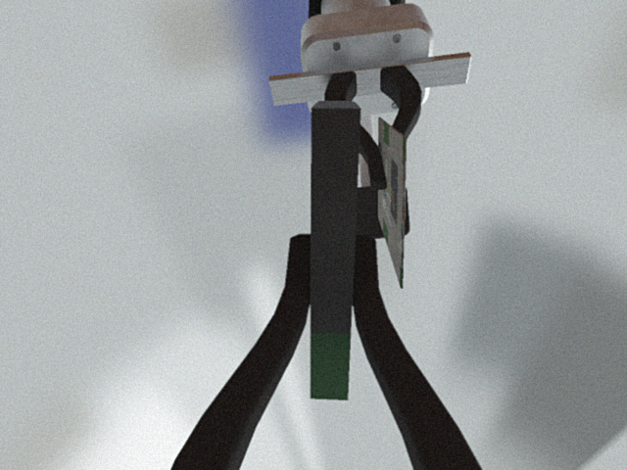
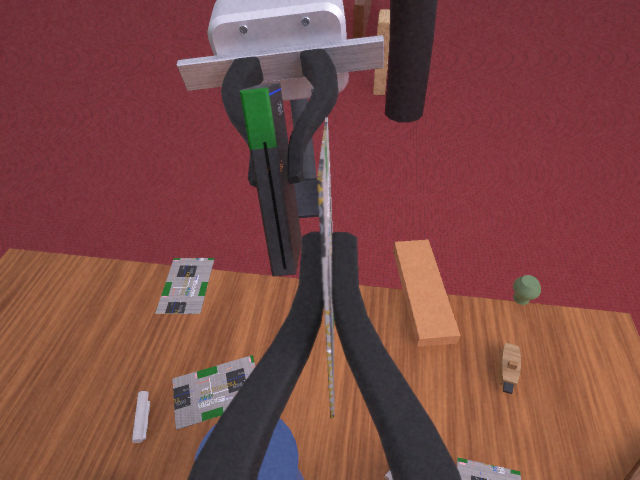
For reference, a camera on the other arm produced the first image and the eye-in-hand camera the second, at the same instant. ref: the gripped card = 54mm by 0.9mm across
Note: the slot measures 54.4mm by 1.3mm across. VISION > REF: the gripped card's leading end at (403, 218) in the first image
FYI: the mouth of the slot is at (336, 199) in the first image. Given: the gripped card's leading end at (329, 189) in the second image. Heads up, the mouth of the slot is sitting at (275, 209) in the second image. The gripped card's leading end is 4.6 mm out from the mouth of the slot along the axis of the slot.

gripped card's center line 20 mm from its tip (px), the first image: (395, 202)
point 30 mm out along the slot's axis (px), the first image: (336, 179)
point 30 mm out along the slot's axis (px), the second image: (264, 238)
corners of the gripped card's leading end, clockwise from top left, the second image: (325, 121), (328, 121), (333, 250), (331, 250)
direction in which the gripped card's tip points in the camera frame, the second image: [0.02, -0.39, 0.92]
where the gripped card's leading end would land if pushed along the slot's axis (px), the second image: (329, 186)
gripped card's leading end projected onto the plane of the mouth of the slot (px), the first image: (405, 222)
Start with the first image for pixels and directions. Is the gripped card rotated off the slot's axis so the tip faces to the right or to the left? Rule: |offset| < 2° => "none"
none
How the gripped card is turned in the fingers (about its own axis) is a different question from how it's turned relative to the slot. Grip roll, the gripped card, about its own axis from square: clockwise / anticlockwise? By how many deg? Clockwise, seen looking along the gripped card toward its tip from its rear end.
3° anticlockwise
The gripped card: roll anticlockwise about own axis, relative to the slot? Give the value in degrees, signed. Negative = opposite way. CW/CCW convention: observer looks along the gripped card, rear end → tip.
-3
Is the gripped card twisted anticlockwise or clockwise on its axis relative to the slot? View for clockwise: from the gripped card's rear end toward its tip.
clockwise
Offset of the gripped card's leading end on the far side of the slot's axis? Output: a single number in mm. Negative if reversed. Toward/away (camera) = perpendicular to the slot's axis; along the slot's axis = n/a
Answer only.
13.9
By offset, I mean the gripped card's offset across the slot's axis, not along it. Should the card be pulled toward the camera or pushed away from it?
pulled
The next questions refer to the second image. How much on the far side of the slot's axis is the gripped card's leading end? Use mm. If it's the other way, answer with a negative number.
-14.5
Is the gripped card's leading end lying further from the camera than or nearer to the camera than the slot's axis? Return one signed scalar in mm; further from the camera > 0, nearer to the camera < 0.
-14.5
